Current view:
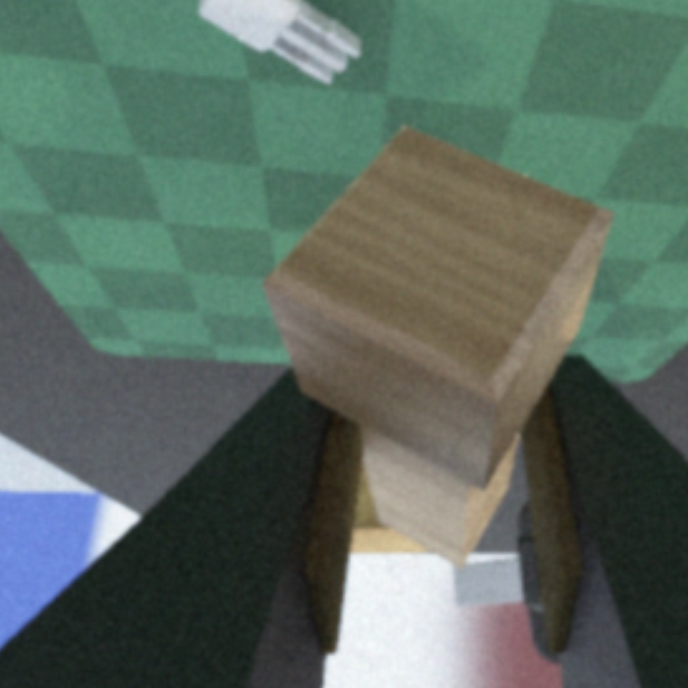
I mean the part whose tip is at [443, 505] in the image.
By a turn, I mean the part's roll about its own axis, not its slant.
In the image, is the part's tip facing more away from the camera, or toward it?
Away
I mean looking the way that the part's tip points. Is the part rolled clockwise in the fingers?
Yes
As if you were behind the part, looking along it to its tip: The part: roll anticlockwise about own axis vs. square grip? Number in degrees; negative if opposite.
-30
